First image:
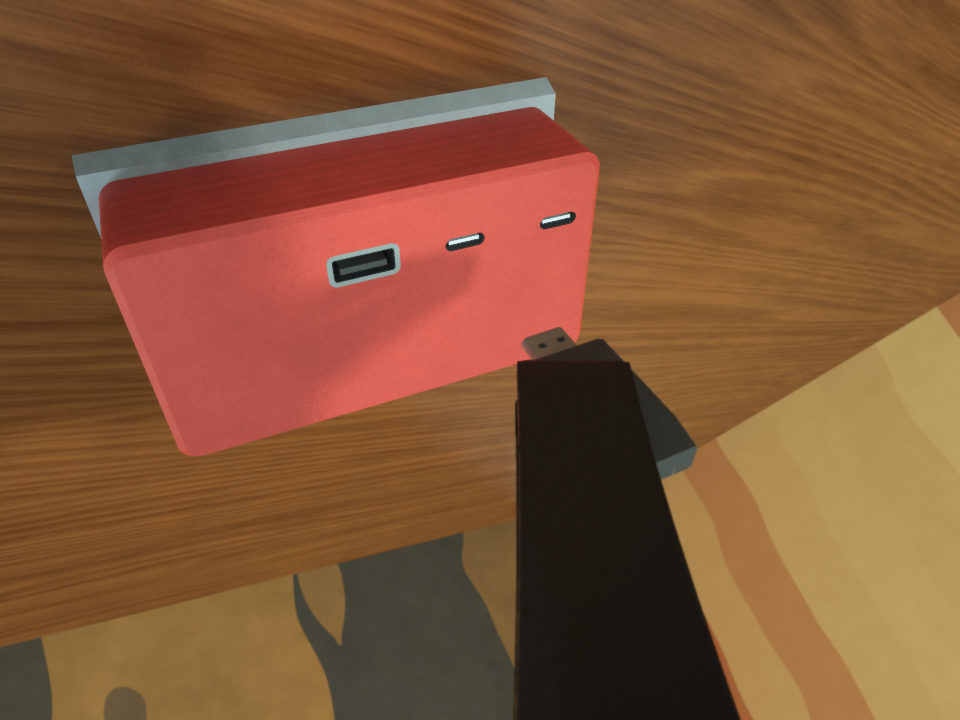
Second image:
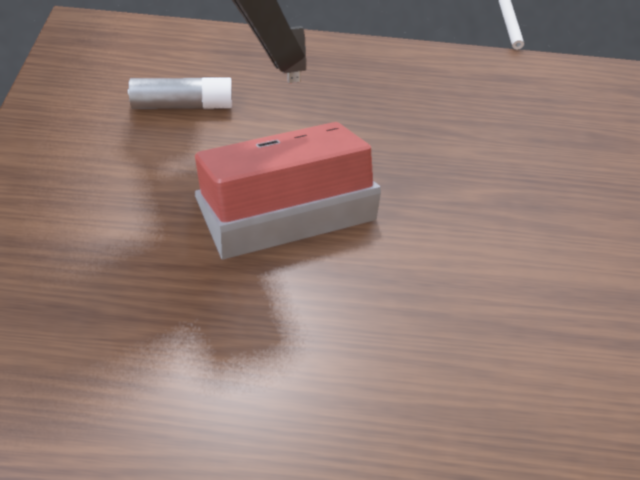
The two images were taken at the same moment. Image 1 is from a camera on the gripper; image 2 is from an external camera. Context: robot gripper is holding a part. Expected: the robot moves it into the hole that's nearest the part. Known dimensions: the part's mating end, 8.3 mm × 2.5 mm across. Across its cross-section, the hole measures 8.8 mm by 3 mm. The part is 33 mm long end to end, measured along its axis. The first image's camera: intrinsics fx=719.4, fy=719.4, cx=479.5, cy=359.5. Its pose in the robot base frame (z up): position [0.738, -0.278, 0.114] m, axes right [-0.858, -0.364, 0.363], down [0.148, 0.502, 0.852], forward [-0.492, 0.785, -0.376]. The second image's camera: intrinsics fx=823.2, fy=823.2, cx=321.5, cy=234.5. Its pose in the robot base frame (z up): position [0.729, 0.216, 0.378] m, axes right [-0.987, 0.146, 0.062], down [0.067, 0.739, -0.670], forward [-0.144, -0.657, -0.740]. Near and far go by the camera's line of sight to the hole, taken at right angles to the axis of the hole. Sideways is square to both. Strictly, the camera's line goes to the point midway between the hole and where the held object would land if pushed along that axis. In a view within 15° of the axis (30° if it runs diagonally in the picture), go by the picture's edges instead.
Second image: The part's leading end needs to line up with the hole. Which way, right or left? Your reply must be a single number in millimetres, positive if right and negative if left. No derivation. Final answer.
0.4
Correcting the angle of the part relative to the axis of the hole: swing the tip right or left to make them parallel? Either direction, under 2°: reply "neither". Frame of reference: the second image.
Right
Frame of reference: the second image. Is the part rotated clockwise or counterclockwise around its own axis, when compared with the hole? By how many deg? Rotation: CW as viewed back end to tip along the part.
0°
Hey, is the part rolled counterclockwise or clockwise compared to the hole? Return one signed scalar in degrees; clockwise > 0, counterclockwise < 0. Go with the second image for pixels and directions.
0
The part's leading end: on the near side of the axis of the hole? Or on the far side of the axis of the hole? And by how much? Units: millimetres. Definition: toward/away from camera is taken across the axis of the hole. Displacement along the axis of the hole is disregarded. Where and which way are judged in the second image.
1.1 mm to the far side
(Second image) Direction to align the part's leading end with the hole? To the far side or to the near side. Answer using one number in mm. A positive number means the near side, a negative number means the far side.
1.1
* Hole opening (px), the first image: (465, 242)
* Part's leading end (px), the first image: (541, 336)
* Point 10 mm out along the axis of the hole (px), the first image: (484, 267)
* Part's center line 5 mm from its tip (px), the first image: (556, 354)
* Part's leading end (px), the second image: (294, 82)
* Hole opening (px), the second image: (300, 136)
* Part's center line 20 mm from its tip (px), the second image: (292, 49)
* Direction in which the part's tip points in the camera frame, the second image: [0.03, 0.89, 0.45]
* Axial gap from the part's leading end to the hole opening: 34.7 mm
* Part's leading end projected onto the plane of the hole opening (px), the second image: (299, 135)
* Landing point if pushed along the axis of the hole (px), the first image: (465, 237)
